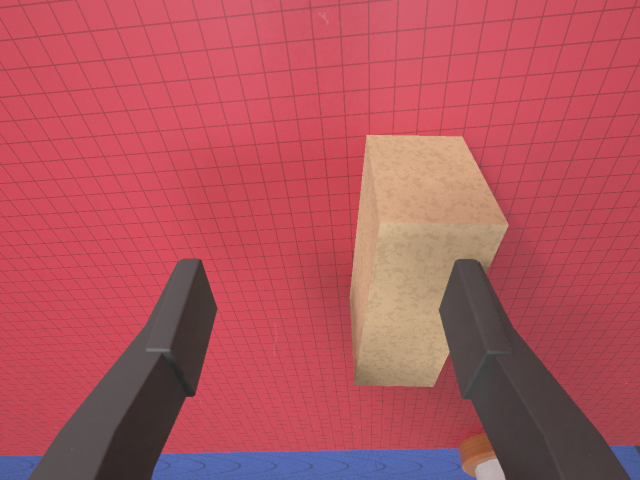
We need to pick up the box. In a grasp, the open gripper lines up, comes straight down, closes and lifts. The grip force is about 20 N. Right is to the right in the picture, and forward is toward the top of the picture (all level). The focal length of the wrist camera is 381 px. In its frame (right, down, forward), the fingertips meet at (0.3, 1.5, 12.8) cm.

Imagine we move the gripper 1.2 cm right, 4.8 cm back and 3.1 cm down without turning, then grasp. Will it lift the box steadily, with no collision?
No

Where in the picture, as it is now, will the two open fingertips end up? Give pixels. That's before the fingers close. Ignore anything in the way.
(269, 300) and (433, 300)

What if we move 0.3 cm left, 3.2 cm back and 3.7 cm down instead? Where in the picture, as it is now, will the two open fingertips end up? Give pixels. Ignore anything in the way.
(235, 267) and (405, 267)

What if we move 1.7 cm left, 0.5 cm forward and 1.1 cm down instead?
(165, 251) and (392, 251)

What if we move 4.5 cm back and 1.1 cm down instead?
(236, 332) and (416, 333)
